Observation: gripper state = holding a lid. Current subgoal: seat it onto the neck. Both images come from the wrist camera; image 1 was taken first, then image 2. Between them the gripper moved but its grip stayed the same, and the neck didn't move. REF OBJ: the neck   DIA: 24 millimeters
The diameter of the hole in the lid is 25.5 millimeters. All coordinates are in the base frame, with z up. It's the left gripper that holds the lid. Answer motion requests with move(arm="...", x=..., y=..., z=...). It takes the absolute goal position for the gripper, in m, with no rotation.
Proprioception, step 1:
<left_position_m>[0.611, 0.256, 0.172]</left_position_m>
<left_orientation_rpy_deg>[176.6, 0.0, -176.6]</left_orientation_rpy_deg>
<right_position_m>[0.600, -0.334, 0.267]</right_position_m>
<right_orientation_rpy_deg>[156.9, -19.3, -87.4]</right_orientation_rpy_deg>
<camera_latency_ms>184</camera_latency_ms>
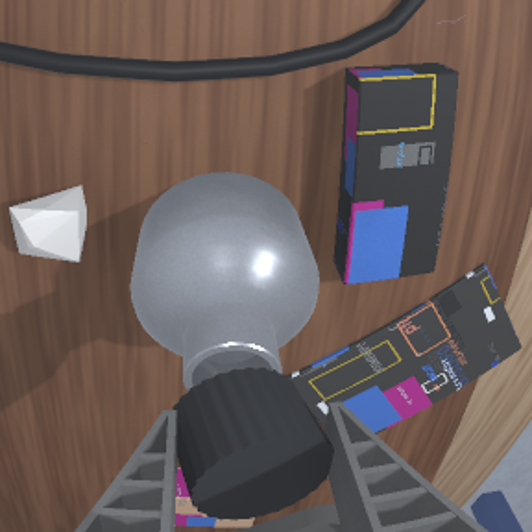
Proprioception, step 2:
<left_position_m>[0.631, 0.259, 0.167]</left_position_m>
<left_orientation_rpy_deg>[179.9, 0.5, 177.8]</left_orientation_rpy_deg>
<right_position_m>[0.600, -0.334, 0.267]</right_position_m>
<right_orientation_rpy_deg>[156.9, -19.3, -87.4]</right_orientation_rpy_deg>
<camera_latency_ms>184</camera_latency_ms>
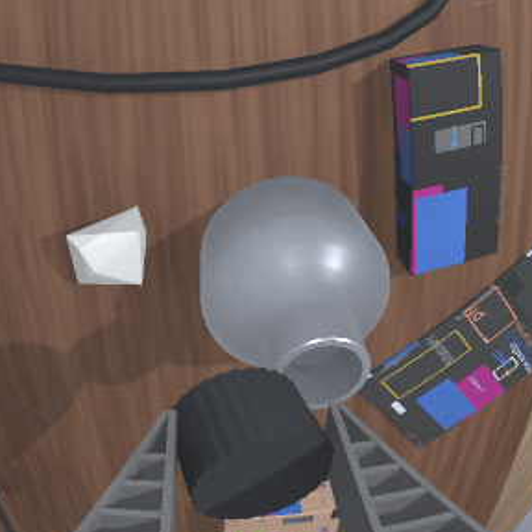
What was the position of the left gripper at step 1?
[0.611, 0.256, 0.172]
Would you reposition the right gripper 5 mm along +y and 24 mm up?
move(arm="right", x=0.600, y=-0.329, z=0.291)
